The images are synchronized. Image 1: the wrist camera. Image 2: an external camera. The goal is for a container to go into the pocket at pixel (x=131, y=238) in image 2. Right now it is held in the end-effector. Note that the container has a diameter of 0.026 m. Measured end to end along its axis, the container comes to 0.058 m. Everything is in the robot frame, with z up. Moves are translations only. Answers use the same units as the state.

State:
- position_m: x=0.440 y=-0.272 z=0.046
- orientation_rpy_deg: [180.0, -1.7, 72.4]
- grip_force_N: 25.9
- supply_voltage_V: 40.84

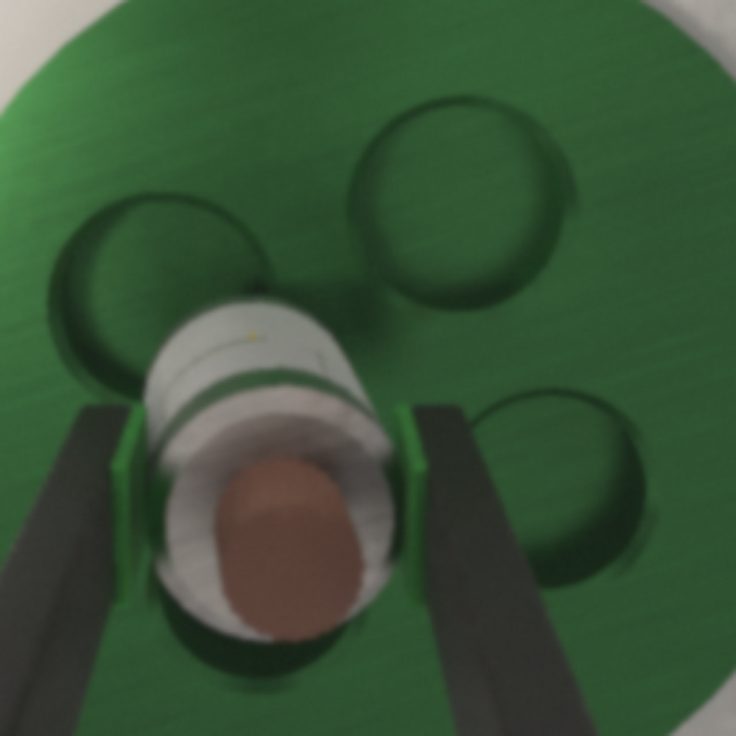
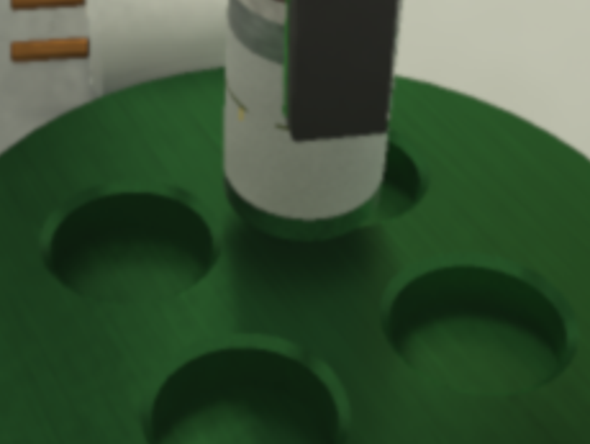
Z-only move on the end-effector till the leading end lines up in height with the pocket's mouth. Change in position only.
x=0.000 y=0.000 z=-0.005
